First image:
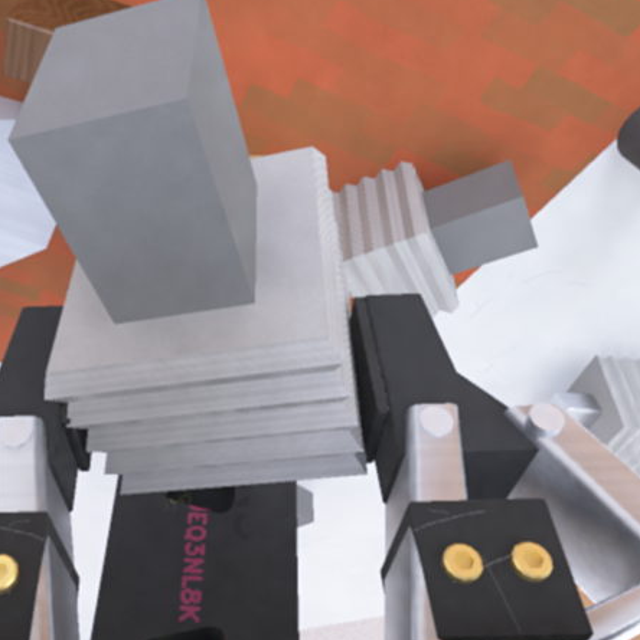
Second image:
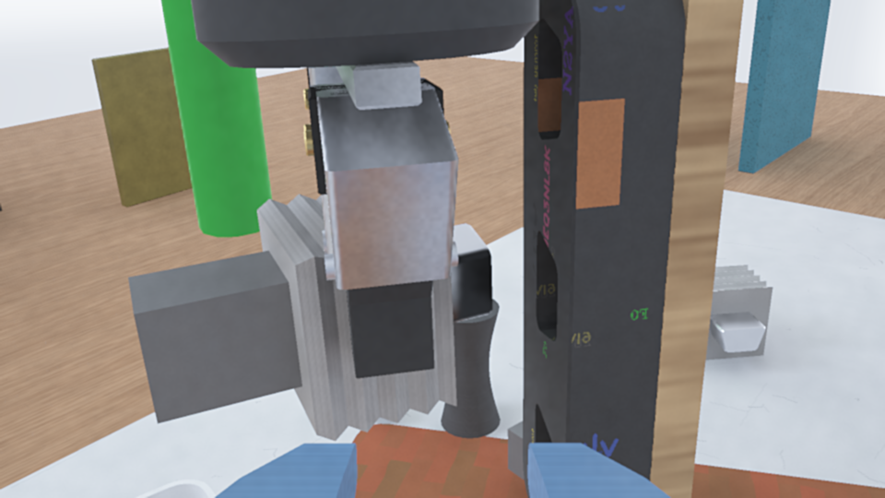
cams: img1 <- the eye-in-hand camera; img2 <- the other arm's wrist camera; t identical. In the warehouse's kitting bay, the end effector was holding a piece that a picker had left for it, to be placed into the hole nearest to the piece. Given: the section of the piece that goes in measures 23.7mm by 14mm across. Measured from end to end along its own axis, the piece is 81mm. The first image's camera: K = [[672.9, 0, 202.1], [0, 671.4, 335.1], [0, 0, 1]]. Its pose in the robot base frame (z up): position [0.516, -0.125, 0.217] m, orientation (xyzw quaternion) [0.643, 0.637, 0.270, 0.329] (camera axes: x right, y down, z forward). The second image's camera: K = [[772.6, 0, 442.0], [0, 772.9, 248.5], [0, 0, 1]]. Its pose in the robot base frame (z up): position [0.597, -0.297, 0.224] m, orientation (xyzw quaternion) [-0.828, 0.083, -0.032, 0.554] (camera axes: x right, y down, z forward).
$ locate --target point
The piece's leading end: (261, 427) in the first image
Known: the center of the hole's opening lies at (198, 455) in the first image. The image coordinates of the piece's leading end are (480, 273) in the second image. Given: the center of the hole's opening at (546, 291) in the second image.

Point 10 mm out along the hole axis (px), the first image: (195, 431)
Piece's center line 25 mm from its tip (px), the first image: (230, 352)
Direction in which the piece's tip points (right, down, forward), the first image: [0.28, 0.63, 0.72]
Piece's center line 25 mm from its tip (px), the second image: (387, 294)
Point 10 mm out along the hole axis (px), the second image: (505, 296)
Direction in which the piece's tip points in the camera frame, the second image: [0.91, -0.19, 0.36]
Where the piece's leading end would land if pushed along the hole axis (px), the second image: (530, 268)
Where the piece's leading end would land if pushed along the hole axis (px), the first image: (259, 459)

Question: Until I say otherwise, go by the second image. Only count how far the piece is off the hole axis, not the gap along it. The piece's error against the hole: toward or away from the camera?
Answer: Away

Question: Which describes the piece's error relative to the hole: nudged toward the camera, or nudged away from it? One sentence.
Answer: It's nudged away from the camera.

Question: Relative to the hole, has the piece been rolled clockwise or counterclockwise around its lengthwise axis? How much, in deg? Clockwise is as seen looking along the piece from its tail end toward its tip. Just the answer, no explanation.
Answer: 0.6° counterclockwise

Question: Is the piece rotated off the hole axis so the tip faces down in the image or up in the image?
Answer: Up

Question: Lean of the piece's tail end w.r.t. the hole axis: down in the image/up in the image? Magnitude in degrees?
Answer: 6.0° down

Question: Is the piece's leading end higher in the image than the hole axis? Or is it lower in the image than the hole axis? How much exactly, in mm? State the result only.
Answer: 6.2 mm higher

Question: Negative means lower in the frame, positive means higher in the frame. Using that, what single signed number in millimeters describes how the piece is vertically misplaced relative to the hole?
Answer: +6.2 mm

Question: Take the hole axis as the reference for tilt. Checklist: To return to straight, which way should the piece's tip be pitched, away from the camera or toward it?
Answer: The tip should be pitched 12.4° toward the camera.

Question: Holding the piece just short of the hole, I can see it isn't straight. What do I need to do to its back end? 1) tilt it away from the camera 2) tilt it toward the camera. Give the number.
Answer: 1

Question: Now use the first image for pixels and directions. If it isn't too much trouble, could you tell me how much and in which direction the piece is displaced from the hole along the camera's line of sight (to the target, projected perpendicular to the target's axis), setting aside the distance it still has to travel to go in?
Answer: 1.2 mm toward the camera

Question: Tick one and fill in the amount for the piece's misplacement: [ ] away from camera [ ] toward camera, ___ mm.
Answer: Toward camera, 1.2 mm
